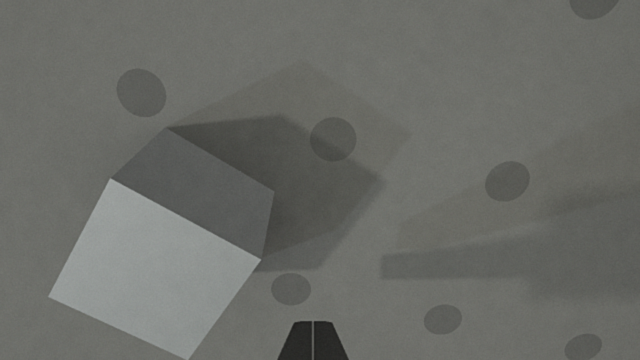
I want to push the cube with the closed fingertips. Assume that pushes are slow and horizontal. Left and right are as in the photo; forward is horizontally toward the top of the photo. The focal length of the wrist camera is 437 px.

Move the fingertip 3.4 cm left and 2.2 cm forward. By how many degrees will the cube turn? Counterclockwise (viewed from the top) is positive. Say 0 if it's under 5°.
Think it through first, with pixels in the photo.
The push goes from (313, 331) to (182, 267).
In the photo, it goes mostly left.
The center of mass is at (175, 237). Projected to the push's height, it's at (164, 257).
The push's line passes through the center of mass.
Pushing left, through the center of mass, slides it with almost no turn.
Answer: 0
